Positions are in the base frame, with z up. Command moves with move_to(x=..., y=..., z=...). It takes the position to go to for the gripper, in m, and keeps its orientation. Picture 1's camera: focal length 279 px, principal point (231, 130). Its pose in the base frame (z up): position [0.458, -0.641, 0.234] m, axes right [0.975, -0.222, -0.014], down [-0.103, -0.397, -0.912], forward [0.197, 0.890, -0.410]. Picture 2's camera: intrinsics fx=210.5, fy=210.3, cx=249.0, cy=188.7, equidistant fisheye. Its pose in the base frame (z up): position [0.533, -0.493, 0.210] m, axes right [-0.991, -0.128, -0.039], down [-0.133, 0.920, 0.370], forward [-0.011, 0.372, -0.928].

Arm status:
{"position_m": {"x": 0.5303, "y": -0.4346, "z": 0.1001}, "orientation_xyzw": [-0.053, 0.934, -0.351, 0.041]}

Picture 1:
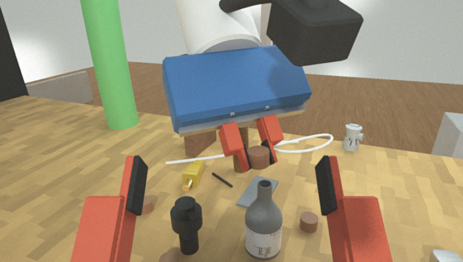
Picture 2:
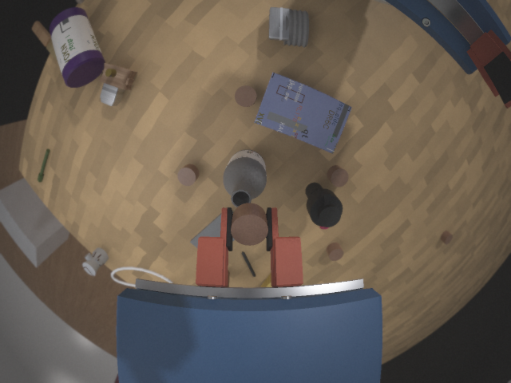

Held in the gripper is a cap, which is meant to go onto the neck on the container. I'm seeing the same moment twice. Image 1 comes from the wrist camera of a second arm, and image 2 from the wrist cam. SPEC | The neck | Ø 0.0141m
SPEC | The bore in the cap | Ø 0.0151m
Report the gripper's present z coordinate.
0.1001 m
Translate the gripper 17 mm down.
move_to(x=0.5303, y=-0.4346, z=0.0831)
